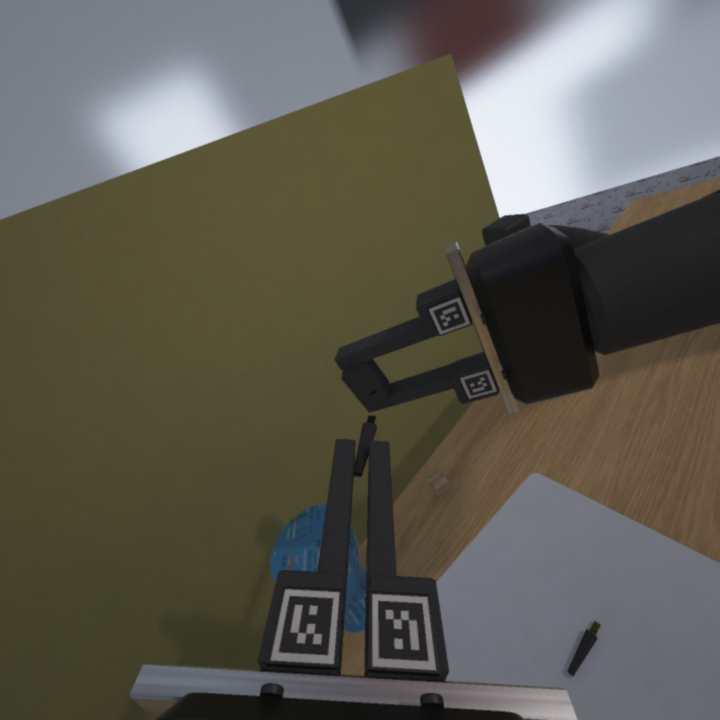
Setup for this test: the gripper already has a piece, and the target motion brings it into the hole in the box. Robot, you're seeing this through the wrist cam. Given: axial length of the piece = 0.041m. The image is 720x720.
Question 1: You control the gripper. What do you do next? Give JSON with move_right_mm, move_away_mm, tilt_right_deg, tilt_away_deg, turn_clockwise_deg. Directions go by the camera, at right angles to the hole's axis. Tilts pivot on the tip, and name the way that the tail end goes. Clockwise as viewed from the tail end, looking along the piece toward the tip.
{"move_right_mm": 0.1, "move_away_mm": 0.1, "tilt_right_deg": 7, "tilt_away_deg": 4, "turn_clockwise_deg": -32}
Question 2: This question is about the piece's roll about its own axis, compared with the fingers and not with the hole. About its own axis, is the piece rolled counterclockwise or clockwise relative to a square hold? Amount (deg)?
Unclear from this view: probably between 1 degree clockwise and 38 degrees counterclockwise. A closer look or another angle would help.
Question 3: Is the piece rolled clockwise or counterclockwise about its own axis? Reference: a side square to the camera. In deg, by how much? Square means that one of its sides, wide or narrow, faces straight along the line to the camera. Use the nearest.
Hard to tell from this view: somewhere between 18 degrees clockwise and 21 degrees counterclockwise. A closer look or another angle would help.
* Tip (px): [372, 416]
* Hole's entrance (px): [373, 393]
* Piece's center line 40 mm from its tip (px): [357, 472]
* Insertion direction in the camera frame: [0.06, -0.50, 0.87]
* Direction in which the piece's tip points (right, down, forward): [0.18, -0.43, 0.88]
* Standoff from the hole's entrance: 2.07 cm
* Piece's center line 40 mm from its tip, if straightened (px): [369, 478]
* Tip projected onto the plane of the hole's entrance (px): [373, 392]
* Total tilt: 8 degrees
